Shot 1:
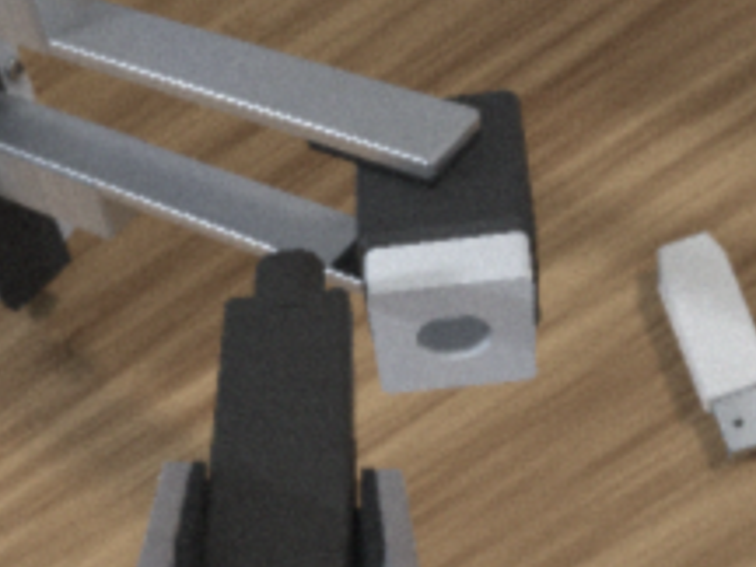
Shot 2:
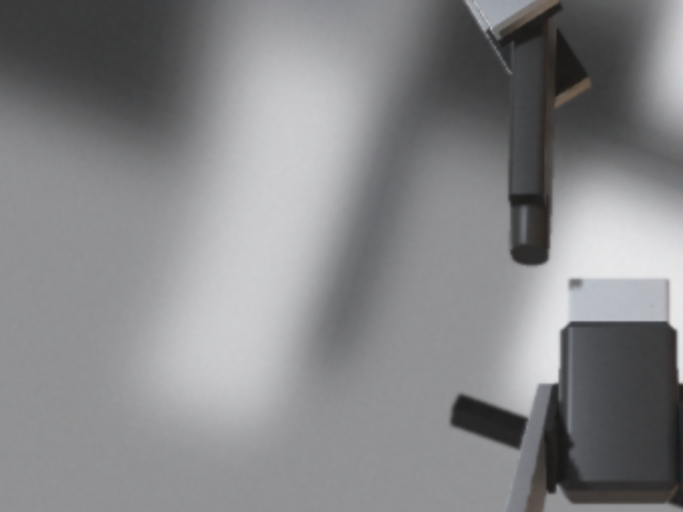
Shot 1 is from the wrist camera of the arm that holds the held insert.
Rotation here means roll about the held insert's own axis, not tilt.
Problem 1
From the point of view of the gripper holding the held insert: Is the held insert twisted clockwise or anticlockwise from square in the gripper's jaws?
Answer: anticlockwise
